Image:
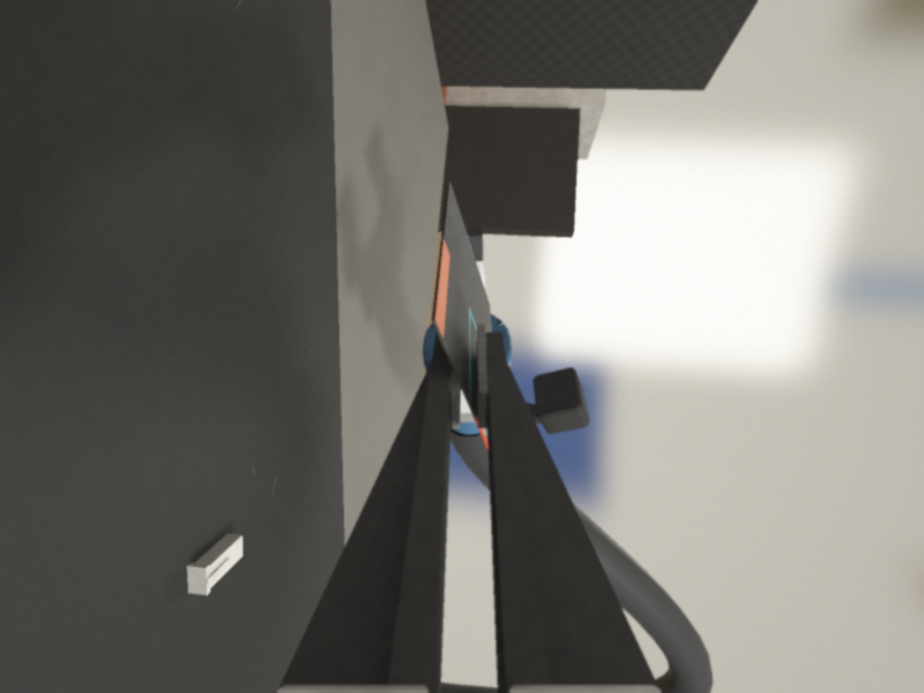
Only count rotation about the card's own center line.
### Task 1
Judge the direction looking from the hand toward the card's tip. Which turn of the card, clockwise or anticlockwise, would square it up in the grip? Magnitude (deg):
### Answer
clockwise, 17 degrees

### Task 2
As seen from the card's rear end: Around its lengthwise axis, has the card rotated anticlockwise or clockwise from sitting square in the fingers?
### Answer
anticlockwise
